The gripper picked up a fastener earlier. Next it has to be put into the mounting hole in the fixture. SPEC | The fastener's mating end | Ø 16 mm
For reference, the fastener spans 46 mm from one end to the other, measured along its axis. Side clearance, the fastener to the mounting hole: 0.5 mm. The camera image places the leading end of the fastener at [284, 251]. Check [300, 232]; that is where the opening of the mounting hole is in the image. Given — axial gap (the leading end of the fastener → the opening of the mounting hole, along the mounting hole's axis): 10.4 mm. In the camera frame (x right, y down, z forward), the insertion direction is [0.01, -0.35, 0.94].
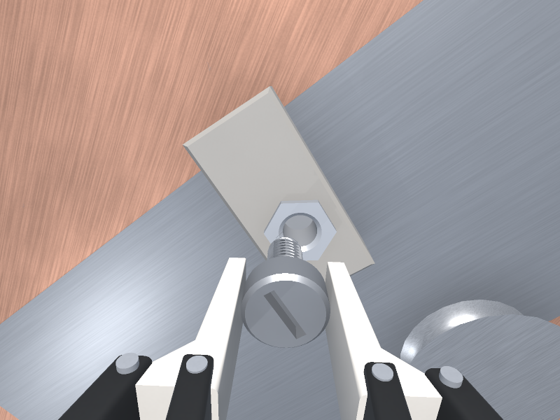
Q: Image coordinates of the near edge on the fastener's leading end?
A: [284, 237]
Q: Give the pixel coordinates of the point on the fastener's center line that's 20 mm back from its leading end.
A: [285, 274]
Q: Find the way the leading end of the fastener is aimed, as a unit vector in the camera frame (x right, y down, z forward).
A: [0.01, -0.35, 0.94]
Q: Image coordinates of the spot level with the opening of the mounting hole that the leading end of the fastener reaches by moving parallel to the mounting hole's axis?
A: [284, 241]
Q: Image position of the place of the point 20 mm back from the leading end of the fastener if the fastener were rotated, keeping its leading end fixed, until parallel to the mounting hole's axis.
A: [285, 274]
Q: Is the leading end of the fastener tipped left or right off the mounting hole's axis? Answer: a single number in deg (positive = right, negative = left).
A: 0
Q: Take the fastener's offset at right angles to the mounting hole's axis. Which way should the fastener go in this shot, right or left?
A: It should go right.
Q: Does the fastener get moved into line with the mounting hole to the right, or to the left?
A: right
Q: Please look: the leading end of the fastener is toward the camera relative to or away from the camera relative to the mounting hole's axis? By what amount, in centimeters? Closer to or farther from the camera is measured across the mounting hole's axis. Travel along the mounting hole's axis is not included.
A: 0.44 cm away
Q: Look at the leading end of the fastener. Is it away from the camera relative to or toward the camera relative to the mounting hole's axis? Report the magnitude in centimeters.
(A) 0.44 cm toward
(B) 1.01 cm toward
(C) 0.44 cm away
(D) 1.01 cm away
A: C
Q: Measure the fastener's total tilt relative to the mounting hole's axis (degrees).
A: 0
